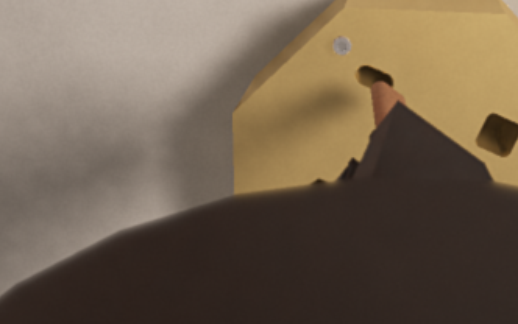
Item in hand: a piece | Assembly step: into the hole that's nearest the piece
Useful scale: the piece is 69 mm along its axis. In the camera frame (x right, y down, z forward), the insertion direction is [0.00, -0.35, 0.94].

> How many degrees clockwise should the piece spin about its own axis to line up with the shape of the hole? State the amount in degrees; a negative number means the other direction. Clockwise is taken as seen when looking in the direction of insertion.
-12

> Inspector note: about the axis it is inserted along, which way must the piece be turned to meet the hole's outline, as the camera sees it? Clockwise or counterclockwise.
counterclockwise

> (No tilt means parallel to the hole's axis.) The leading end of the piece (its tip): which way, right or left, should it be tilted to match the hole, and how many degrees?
Right, 4°

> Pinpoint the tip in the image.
[387, 95]

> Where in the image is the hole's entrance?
[374, 79]

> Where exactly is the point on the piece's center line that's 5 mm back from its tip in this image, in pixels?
[389, 101]

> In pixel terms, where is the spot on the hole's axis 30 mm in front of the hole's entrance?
[369, 115]

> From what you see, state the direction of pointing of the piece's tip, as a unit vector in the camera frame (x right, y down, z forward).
[-0.06, -0.35, 0.93]

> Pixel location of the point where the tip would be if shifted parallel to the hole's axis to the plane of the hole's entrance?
[389, 77]
